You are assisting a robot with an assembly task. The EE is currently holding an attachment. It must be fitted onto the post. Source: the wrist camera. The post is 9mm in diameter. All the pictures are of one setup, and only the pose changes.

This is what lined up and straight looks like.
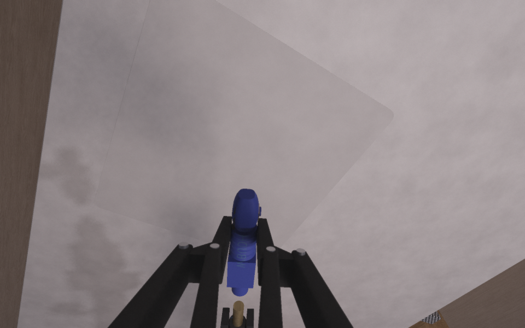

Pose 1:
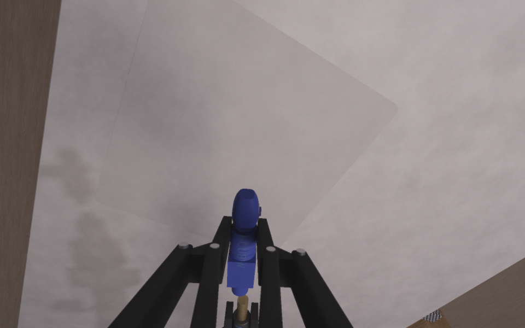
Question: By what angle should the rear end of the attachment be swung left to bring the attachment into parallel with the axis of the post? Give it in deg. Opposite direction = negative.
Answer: 0.0

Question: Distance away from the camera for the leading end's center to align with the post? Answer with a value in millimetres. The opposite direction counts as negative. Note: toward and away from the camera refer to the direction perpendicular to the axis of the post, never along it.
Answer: 0.0

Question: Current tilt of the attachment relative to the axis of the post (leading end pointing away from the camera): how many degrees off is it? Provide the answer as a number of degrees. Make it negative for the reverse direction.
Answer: -0.2
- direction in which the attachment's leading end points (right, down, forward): [-0.09, 0.87, 0.49]
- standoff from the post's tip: 13.1 mm

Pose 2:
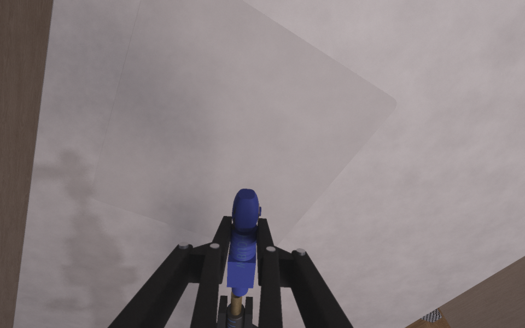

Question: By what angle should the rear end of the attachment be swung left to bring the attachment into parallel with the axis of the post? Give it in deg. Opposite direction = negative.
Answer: 0.0

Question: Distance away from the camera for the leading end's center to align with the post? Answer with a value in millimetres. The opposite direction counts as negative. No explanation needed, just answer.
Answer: -0.8

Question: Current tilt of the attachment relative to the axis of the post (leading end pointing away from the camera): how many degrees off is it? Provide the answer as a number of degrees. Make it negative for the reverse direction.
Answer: 0.0
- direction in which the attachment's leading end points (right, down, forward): [-0.09, 0.87, 0.49]
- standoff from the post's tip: 4.1 mm

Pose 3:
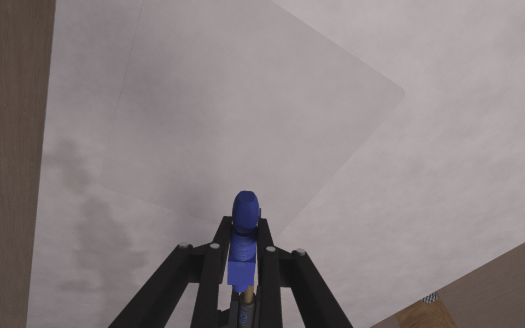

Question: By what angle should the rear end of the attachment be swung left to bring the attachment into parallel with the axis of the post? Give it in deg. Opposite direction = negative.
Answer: 0.0

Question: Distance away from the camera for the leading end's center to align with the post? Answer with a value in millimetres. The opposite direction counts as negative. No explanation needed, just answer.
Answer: 5.6

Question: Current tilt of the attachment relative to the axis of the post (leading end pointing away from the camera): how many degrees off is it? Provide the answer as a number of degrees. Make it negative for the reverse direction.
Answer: 0.0
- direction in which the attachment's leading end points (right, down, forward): [-0.09, 0.84, 0.54]
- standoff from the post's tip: 4.6 mm

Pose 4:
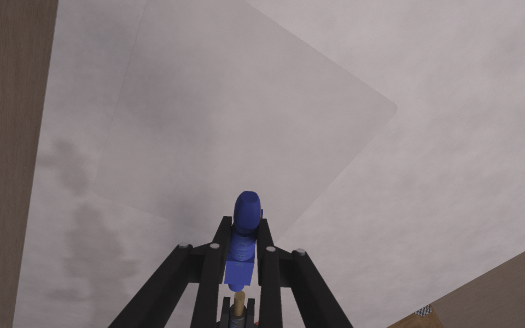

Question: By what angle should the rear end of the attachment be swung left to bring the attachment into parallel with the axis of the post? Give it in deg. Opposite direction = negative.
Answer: 1.7

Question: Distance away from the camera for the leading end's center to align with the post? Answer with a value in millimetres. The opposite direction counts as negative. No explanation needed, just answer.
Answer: -0.1

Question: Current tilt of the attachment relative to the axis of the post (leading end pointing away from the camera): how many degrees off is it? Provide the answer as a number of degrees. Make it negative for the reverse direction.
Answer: 2.0
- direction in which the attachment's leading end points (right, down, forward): [-0.14, 0.83, 0.54]
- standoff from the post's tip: 14.1 mm

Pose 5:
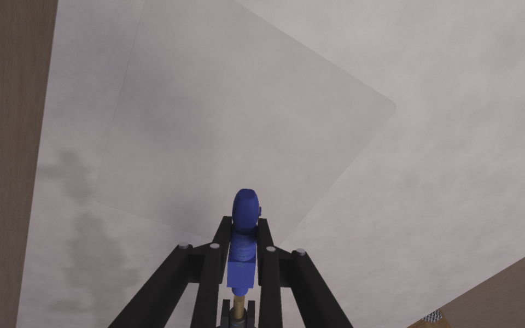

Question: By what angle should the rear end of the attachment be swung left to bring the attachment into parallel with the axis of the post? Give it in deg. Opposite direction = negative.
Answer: 0.1

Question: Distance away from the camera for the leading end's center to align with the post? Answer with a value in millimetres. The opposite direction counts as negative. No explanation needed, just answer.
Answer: 0.0

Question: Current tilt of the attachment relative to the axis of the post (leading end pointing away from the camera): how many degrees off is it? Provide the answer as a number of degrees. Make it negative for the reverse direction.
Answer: 0.0
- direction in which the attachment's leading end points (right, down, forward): [-0.09, 0.87, 0.49]
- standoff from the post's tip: 10.2 mm

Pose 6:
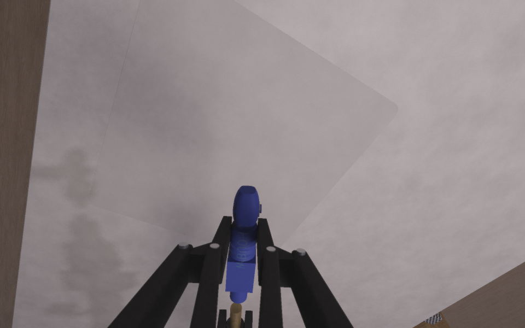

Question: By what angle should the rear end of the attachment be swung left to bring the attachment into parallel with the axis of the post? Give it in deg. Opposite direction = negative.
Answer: 0.8

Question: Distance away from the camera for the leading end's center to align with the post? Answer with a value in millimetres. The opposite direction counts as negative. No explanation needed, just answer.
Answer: -2.4

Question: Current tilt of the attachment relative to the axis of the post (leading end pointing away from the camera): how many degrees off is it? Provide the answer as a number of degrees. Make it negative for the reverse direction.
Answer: -6.7
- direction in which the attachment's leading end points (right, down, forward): [-0.10, 0.92, 0.38]
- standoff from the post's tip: 10.8 mm

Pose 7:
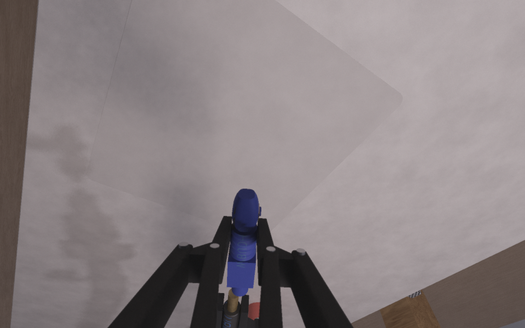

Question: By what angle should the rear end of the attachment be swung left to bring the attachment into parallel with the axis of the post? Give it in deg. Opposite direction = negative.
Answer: -3.1

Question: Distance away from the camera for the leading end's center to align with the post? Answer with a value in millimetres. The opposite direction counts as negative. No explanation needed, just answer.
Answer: 1.8

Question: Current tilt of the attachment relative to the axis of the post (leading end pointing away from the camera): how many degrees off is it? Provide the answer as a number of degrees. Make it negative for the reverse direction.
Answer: -5.7
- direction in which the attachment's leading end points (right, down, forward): [-0.09, 0.87, 0.49]
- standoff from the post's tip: 10.7 mm
